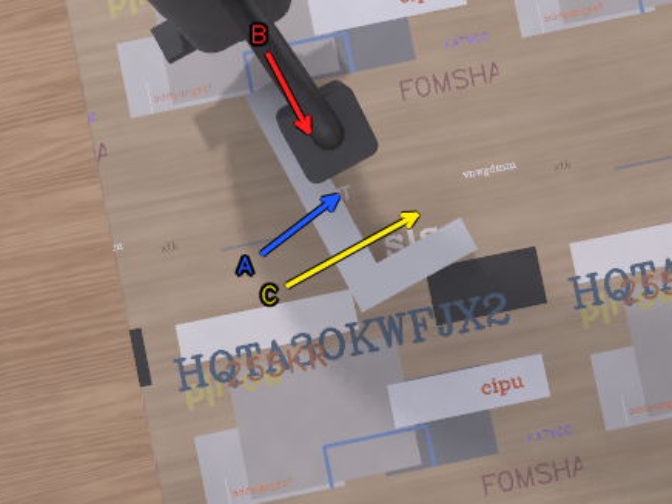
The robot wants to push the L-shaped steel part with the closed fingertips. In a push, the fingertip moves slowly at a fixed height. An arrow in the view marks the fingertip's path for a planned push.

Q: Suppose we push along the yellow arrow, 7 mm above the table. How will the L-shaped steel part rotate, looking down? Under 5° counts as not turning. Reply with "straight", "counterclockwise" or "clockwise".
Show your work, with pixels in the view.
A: The push goes from (287, 285) to (416, 214).
In the view, it goes mostly right.
The center of mass is at (350, 213).
The push's line passes below the center of mass.
Pushing right, below the center of mass, turns it counterclockwise.
Answer: counterclockwise
